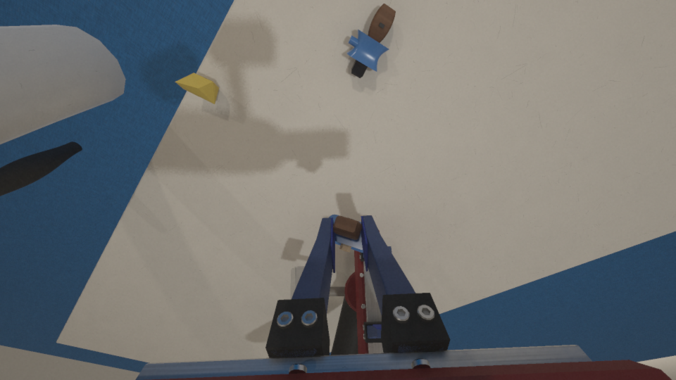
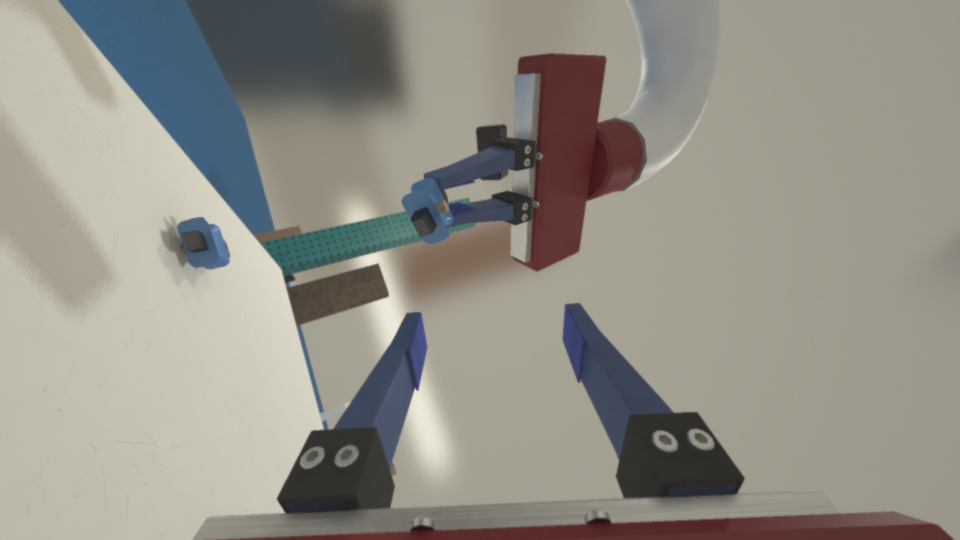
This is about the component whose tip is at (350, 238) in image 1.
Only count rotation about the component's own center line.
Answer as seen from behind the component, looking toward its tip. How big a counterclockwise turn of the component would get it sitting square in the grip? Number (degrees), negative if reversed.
21

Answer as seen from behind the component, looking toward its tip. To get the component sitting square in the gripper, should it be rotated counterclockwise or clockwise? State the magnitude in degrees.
21 deg counterclockwise

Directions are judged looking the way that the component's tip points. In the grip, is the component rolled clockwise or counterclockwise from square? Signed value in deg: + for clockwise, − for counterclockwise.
21

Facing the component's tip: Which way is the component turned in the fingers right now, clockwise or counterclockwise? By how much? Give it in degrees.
21 deg counterclockwise
